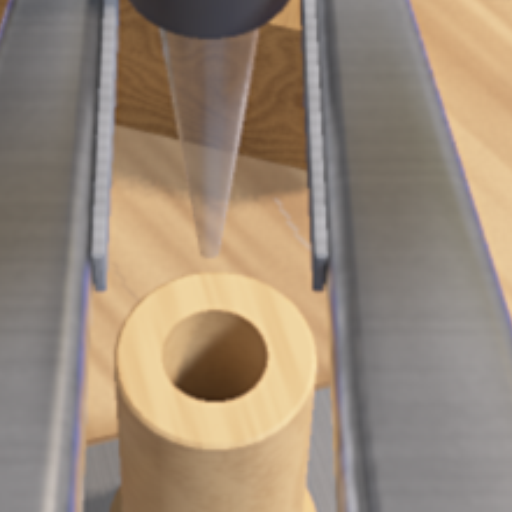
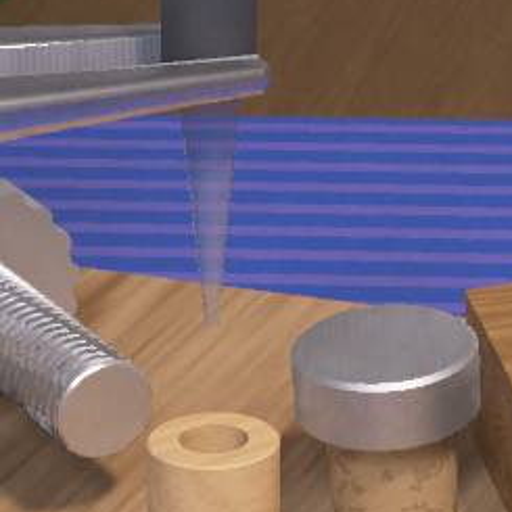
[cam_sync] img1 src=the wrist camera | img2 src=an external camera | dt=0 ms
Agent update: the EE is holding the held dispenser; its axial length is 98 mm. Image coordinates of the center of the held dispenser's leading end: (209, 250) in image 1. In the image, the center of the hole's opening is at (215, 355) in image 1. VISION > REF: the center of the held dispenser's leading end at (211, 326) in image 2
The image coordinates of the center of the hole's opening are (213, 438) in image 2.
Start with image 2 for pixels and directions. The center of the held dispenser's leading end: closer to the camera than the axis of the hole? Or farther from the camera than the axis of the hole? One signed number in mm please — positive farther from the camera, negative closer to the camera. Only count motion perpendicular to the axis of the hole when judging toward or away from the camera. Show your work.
Image 2: tip at (211, 326), hole at (213, 438)
Image 1: tip at (209, 250), hole at (215, 355)
Let g be the gap along the axis, d the offset away from image 2's camera, and s the offset to the right in image 2
s ≈ -0.2 mm
In image 2 it looks 16.8 mm out along the axis: 0.91 g + 0.42 d = 16.8
In image 1 it looks -0.7 mm across the axis (right is positive): -0.94 d + 0.34 s = -0.7
Solving: g = 18.2 mm, d = 0.7 mm
Answer: 0.7
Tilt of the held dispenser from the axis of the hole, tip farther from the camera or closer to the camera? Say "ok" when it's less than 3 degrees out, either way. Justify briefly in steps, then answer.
If it were straight, the held dispenser would be seen about 68° from end-on
It's seen about 68° from end-on
Its back end leans 68 - 68 = 0°
Answer: ok
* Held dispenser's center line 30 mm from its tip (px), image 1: (209, 38)
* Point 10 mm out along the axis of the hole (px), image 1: (215, 300)
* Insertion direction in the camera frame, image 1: [-0.01, 0.67, 0.74]
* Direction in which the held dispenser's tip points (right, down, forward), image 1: [0.00, 0.67, 0.74]
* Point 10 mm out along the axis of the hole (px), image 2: (213, 378)
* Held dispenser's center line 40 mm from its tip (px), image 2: (209, 68)
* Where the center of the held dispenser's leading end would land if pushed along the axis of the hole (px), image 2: (212, 437)
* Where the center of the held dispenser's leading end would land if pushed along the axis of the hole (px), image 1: (208, 355)
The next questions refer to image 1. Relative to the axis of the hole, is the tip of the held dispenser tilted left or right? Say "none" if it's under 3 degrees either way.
none
